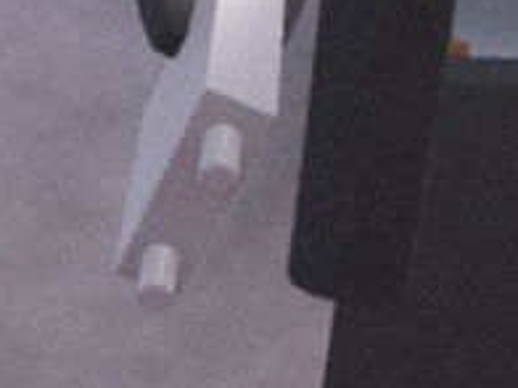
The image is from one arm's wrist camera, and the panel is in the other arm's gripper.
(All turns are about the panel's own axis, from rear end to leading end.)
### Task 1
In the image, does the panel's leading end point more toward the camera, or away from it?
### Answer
Toward
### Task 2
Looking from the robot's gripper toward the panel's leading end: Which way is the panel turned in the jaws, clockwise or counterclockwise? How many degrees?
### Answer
4° clockwise
